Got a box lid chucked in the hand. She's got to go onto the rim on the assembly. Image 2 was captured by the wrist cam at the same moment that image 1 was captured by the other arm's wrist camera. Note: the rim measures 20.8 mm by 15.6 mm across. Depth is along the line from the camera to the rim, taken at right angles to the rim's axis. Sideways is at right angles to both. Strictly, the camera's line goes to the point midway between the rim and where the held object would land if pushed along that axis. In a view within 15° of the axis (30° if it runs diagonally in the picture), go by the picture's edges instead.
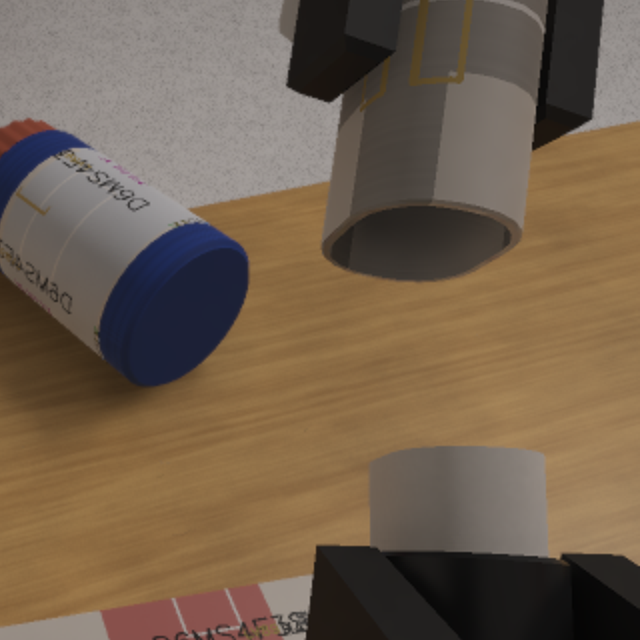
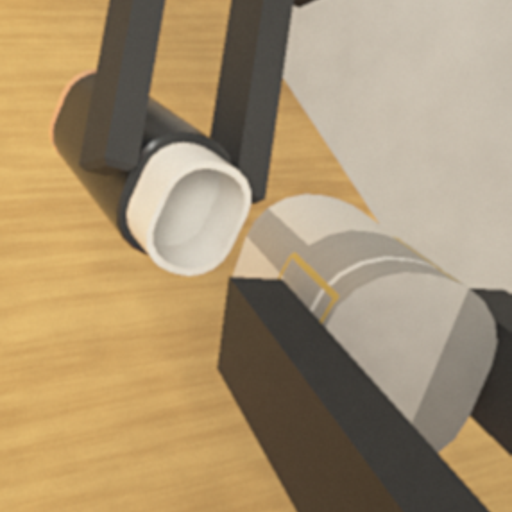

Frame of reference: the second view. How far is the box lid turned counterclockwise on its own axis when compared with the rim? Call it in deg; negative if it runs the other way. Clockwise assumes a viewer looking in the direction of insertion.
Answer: +7
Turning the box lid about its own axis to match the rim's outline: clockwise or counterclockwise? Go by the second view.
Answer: clockwise
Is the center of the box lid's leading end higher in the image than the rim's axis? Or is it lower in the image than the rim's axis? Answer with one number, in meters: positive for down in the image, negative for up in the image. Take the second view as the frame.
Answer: -0.0044
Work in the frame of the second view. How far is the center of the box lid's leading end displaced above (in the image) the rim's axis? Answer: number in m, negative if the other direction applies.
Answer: +0.0044
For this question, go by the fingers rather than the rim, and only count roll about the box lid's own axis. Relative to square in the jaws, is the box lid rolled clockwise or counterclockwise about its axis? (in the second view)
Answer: clockwise
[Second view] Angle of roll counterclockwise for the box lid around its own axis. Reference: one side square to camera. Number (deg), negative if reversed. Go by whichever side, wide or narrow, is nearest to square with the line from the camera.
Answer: +32
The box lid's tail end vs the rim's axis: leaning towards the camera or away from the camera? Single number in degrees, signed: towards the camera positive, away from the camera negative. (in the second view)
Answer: +7
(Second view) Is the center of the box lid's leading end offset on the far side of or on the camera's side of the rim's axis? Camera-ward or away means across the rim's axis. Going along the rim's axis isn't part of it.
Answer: far side
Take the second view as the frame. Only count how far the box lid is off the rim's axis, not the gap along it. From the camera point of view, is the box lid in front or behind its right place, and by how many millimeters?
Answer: Behind, 3.3 mm
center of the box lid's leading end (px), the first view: [414, 246]
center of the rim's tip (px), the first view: [451, 460]
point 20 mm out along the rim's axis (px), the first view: [448, 291]
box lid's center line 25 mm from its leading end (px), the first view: [440, 51]
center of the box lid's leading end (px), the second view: [300, 273]
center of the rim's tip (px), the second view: [198, 219]
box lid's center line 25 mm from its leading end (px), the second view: [384, 360]
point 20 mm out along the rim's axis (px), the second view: [250, 269]
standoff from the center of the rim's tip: 0.0243 m
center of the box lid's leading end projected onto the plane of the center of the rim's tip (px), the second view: [229, 212]
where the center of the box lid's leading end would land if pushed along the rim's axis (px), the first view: [418, 454]
